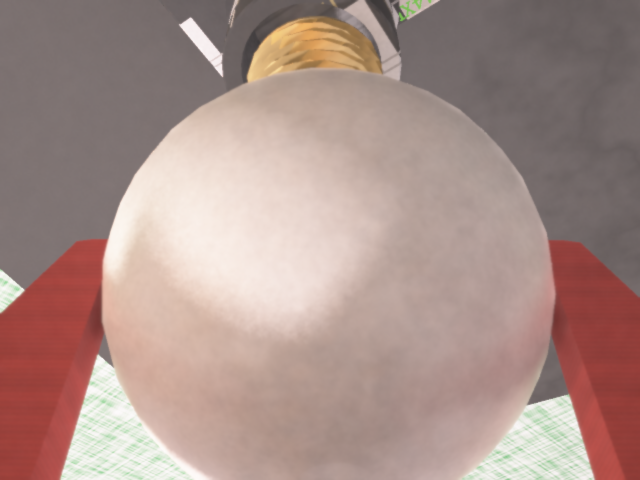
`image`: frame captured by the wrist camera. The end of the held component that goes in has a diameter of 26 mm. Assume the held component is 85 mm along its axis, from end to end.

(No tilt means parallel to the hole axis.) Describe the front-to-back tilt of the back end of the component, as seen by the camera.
Leaning toward the camera
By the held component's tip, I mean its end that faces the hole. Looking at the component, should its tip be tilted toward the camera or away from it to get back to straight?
toward
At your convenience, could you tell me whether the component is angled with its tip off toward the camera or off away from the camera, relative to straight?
Away
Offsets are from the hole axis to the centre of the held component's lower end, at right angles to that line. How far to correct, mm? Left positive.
0.9 mm
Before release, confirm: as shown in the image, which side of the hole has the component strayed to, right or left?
Right
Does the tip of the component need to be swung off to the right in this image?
Yes.
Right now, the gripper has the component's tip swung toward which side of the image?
Left
